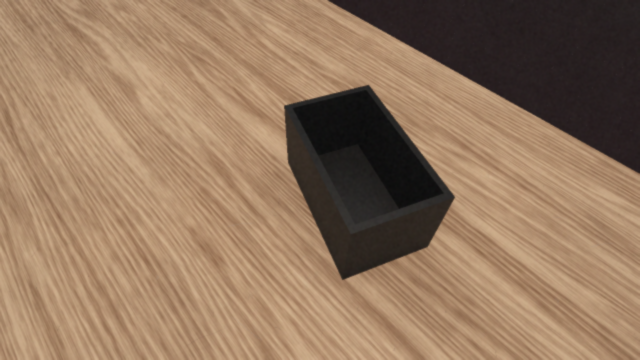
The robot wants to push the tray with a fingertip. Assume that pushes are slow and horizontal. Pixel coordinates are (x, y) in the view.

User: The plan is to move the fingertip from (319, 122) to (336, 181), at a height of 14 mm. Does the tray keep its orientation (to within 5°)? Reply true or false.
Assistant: false
